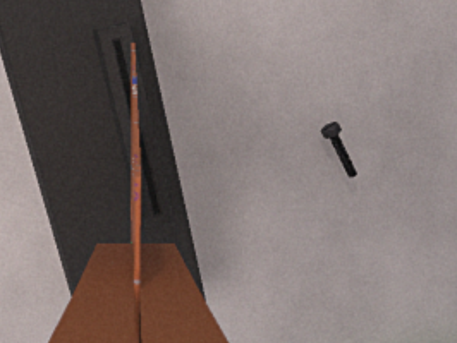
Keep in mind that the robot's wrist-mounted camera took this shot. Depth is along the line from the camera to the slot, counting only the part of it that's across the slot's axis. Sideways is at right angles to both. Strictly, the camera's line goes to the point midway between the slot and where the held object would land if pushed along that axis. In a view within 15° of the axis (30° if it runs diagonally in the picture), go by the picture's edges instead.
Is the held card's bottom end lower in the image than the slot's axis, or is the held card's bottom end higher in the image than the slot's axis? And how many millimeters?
Lower, 1.8 mm
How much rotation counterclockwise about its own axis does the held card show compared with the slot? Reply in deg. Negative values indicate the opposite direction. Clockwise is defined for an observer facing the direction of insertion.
-12
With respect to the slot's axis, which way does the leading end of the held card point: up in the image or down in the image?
Up
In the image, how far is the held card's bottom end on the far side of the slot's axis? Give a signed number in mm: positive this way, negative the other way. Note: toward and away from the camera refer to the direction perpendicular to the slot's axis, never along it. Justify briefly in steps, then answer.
Leading end at (132, 134), slot at (138, 131)
Gap along the axis ≈ 5.8 mm
Pushed straight in, it lands at (127, 132)
Its miss has a component of 8.8 px toward the camera
Scale that way ≈ 3.16 px/mm
Offset = 8.8 / 3.16 = 2.8 mm
So: -2.8
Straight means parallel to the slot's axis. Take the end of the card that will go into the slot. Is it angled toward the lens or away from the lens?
Away from the lens
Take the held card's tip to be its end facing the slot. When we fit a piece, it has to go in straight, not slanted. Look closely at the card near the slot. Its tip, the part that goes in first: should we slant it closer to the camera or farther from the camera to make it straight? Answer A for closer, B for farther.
A
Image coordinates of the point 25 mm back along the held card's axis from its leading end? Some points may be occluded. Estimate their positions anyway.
(133, 170)
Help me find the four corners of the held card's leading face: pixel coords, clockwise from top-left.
(131, 47), (134, 47), (133, 211), (130, 211)
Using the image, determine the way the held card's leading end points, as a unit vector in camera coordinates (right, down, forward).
[0.00, -0.46, 0.89]
